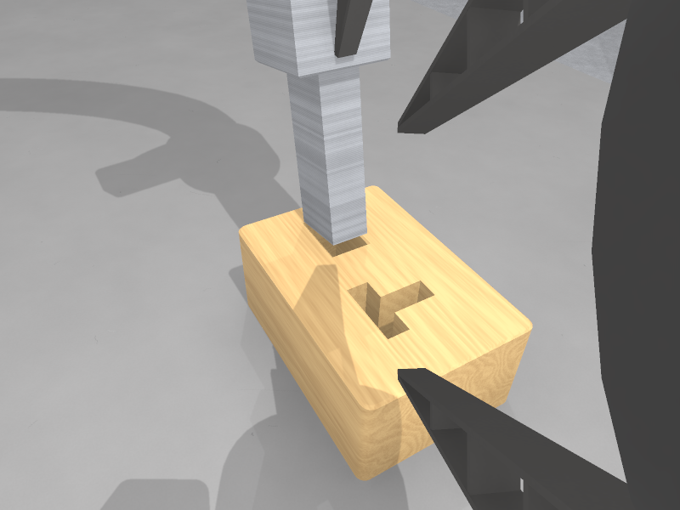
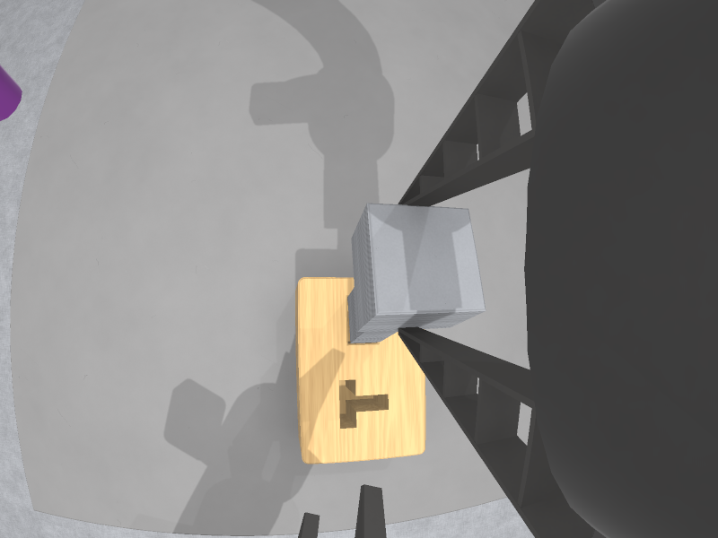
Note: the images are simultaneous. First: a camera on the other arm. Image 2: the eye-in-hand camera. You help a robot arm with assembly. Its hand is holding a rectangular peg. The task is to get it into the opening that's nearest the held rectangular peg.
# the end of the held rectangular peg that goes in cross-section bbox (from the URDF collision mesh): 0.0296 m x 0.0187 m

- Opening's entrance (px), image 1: [334, 232]
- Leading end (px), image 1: [334, 227]
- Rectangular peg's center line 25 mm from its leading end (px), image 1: [330, 180]
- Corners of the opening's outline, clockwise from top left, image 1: [303, 221], [336, 210], [367, 242], [332, 255]
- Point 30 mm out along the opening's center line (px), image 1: [335, 180]
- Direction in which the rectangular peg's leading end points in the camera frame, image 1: [0.07, 0.85, 0.51]
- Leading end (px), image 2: [363, 319]
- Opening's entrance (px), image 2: [362, 319]
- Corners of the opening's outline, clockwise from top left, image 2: [347, 296], [376, 296], [377, 343], [348, 343]
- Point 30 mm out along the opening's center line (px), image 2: [373, 318]
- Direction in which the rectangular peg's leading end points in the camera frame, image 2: [-0.19, 0.32, 0.93]
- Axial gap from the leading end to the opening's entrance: 2.8 mm
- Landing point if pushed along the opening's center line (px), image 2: [362, 319]
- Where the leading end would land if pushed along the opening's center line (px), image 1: [334, 231]

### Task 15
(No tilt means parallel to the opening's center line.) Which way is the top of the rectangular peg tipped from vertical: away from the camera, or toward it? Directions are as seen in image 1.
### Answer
away

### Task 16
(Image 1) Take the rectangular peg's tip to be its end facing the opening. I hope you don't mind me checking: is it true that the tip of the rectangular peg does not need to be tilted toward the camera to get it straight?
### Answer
Yes

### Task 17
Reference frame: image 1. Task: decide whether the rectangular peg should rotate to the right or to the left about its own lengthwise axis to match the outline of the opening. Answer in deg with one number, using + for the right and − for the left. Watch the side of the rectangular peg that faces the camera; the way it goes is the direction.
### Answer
-1

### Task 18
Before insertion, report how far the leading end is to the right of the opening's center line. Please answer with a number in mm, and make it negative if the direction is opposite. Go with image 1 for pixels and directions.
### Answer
-0.1

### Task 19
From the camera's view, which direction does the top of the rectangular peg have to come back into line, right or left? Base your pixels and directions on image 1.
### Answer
Right

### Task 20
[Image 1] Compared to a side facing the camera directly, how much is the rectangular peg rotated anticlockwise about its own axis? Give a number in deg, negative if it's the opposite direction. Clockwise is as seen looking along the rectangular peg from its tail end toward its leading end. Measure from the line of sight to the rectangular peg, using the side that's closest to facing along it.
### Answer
28

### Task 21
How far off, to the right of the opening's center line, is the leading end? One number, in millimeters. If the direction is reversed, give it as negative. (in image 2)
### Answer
0.0
